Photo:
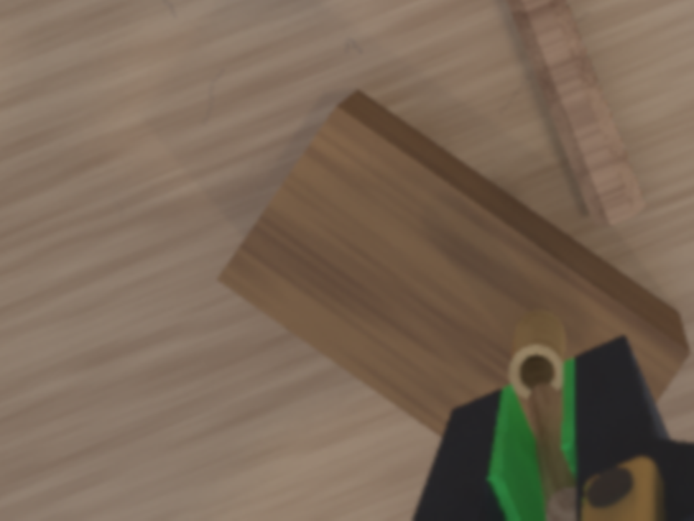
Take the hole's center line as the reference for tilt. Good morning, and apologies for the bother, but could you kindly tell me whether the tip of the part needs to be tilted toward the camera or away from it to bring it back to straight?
Toward

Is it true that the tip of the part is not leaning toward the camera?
Yes

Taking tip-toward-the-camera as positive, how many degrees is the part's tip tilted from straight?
-11.3 degrees

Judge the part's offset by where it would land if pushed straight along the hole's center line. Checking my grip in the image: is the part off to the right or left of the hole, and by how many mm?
Right, 1.5 mm

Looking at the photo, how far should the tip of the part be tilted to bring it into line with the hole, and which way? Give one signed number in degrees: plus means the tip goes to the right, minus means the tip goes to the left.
4.8°

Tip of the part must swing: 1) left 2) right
2
